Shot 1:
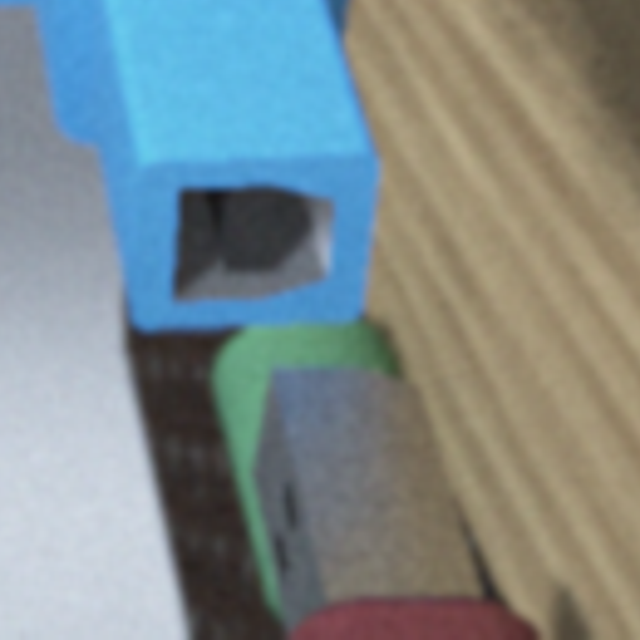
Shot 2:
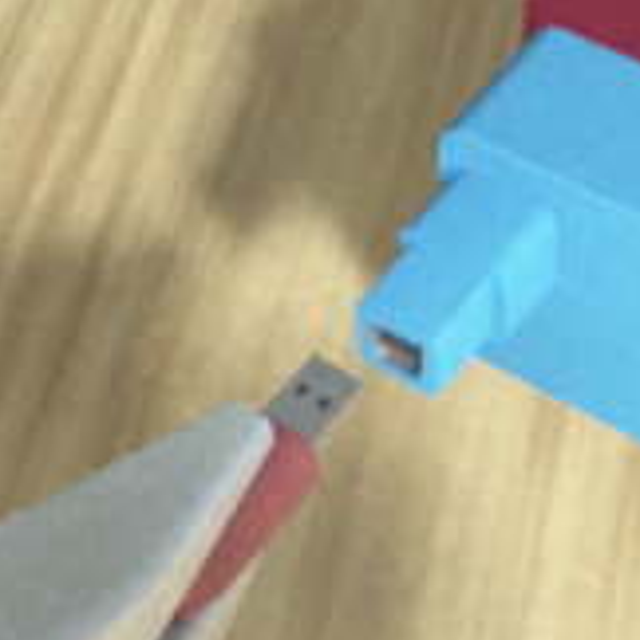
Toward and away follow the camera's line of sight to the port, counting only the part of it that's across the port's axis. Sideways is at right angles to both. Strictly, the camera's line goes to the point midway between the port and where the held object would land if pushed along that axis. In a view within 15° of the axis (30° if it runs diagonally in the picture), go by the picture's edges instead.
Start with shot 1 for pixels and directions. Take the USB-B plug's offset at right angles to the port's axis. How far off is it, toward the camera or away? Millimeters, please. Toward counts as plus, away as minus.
-5 mm

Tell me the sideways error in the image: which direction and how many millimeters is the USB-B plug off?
Right, 2 mm

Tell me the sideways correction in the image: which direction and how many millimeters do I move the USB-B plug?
Left, 2 mm

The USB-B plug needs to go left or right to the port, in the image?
Left
